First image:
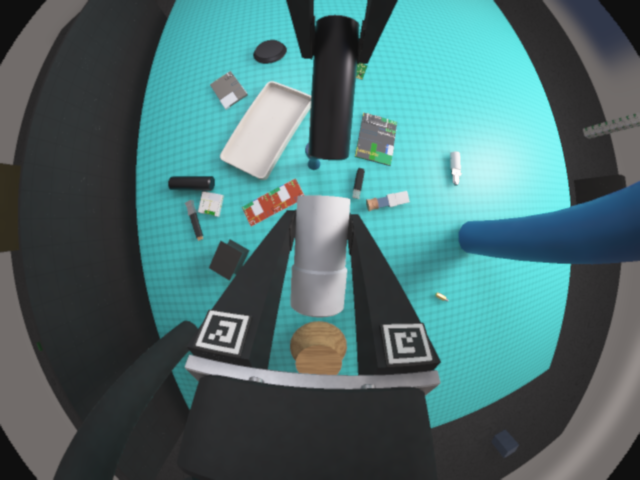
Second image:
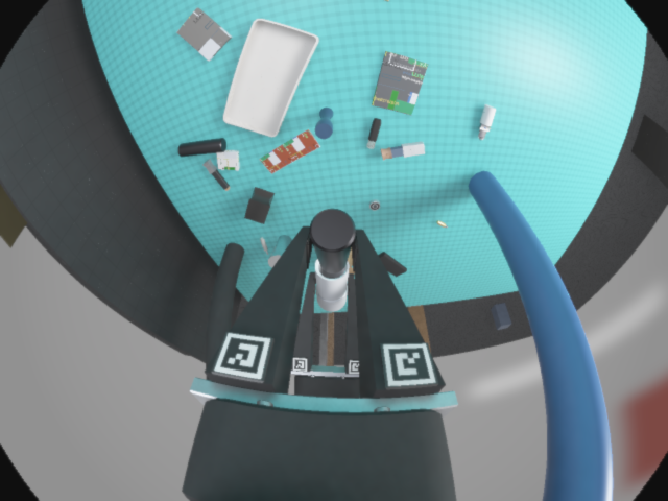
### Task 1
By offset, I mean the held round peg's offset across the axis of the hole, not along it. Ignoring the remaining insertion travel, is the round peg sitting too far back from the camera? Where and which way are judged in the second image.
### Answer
No.
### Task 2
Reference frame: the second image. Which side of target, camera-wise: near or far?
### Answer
Near.
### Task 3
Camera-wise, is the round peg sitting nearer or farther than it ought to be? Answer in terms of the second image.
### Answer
nearer
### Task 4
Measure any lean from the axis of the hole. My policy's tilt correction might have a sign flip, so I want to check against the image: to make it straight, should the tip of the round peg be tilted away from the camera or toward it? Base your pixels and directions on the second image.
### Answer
The tip should be tilted toward the camera.
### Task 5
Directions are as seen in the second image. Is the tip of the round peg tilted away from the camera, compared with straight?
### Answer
Yes
